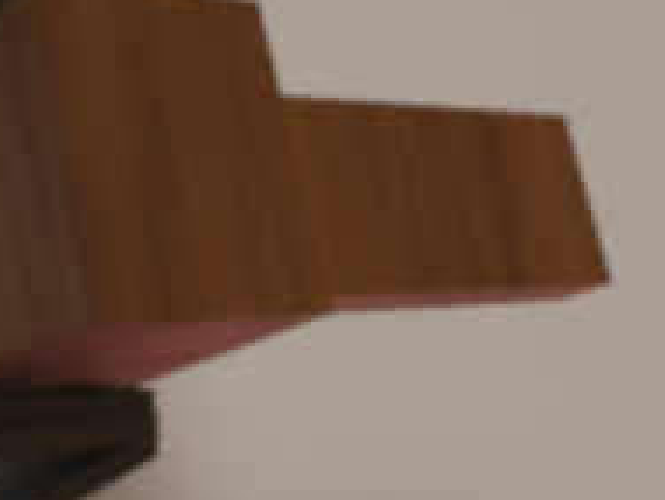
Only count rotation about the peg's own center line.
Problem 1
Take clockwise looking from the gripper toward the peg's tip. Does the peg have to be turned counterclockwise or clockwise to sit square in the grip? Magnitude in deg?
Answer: 17° clockwise
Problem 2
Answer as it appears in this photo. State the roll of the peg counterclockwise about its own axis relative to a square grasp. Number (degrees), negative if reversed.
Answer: 17
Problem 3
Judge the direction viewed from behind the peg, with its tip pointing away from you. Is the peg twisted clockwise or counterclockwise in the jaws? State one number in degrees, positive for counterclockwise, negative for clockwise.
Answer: 17
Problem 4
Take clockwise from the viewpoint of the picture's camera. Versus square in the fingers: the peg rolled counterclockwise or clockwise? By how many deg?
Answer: 17° counterclockwise
